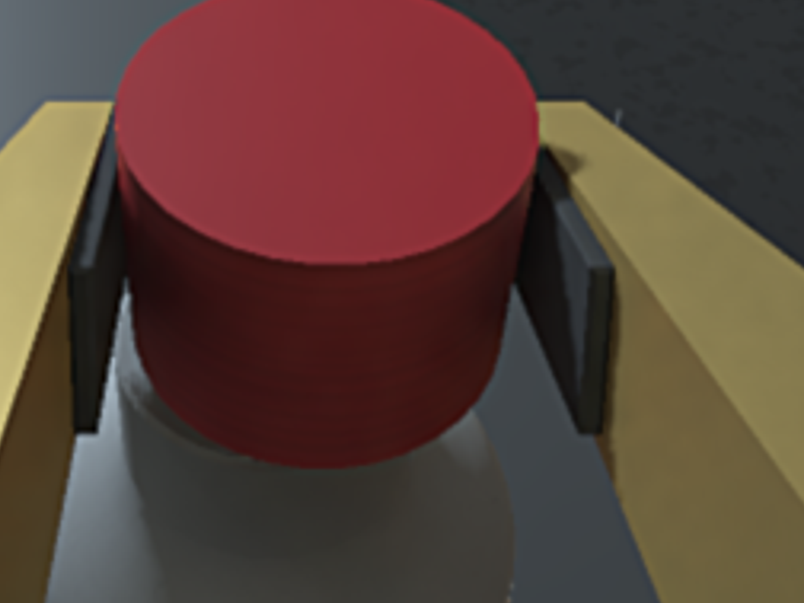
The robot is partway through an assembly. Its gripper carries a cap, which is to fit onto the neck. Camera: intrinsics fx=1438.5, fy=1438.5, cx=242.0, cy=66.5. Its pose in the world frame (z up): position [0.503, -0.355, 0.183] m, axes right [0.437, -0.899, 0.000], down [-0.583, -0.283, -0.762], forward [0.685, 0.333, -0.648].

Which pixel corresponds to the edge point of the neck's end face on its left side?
(120, 325)
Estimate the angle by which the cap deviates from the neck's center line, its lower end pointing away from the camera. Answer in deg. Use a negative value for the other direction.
0
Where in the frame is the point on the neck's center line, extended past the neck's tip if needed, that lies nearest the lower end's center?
(270, 296)
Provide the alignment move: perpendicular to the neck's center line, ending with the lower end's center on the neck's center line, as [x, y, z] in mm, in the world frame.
[-0.2, 4.9, 0.0]
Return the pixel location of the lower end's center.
(315, 312)
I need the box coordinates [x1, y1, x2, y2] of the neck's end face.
[120, 222, 421, 460]
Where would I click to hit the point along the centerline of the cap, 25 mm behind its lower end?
(325, 127)
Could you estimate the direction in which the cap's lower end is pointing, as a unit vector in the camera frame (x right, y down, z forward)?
[0.00, 0.76, 0.65]
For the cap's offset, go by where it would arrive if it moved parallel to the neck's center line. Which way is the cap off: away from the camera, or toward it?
toward
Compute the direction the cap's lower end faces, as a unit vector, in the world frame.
[0.00, 0.00, -1.00]
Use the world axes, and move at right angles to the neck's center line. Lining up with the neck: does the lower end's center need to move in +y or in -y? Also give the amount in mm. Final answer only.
+y, 4.9 mm
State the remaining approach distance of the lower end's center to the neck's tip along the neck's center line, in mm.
5.5 mm
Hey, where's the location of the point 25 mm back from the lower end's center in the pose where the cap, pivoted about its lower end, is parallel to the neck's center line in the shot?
(325, 127)
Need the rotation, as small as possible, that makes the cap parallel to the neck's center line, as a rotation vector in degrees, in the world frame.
[0, 0, 0]
